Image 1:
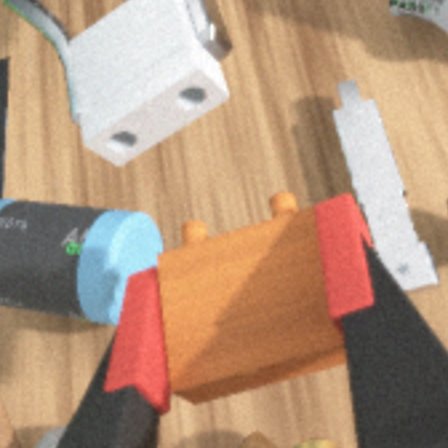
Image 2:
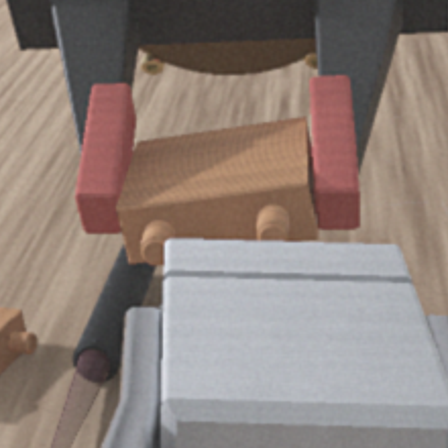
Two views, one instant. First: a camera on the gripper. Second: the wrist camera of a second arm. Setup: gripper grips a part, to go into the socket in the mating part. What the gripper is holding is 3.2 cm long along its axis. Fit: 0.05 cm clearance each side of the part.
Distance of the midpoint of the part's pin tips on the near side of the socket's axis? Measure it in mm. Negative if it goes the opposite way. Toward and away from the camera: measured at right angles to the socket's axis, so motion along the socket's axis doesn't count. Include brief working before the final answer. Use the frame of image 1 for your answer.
Image 1: leading end at [236, 210], socket at [156, 120]
Image 2: leading end at [213, 245], socket at [280, 283]
Let g be the gap along the axis, d the offset away from image 1's camera, and s the offset to the right in image 1
s ≈ 10.6 mm
In image 1 it looks 20.3 mm out along the axis: 0.75 g + 0.66 d - 0.03 s = 20.3
In image 2 it looks 6.7 mm out along the axis: 0.54 g - 0.81 d - 0.22 s = 6.7
Solving: g = 23.5 mm, d = 4.5 mm
Final answer: -4.5
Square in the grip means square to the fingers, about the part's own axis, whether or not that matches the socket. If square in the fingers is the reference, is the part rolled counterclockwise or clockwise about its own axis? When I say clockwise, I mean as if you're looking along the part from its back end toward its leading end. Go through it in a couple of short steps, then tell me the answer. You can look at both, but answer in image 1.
Across its leading end, its midline runs from [181, 228] to [292, 193]
Square in the fingers, that would run from [184, 231] to [290, 189]
So it's rolled about 7° clockwise
Final answer: Clockwise
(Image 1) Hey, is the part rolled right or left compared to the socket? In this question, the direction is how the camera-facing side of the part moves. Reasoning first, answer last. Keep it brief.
Across its leading end, its midline runs from [181, 228] to [292, 193]
Matched to the socket, that would run from [187, 233] to [288, 187]
So it's rolled about 13° right
Final answer: Right
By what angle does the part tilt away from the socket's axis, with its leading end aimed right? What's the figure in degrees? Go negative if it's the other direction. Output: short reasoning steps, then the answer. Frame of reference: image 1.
Leading end at [236, 210]
30 mm back along its center line: [266, 367]
If it were straight, that would be at [281, 360]
The difference has a component of 15.8 px left
At about 6.04 px/mm, that's 15.8 / 6.04 = 2.6 mm
Its back end leans asin(2.6 / 30) = 5° that way, so its leading end points right
Final answer: 5
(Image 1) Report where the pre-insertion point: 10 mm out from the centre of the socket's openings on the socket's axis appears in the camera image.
[165, 157]
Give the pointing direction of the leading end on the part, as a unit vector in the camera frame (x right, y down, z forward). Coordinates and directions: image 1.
[-0.18, -0.81, 0.56]
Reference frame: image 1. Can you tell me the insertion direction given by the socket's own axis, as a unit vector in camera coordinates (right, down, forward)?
[-0.26, -0.76, 0.59]
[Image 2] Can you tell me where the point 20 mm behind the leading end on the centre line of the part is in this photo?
[221, 184]
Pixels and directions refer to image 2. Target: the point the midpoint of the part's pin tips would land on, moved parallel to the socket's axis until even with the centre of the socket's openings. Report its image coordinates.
[219, 339]
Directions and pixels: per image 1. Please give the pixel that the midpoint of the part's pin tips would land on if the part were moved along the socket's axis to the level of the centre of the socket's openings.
[209, 120]
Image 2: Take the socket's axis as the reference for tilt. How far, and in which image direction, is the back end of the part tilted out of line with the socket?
6° to the right
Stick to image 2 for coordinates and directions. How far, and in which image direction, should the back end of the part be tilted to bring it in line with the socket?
6° to the left
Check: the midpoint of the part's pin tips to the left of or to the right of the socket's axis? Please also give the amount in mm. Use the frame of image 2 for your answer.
8.7 mm left
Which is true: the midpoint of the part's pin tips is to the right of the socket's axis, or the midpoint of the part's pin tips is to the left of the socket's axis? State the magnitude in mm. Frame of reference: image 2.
8.7 mm left
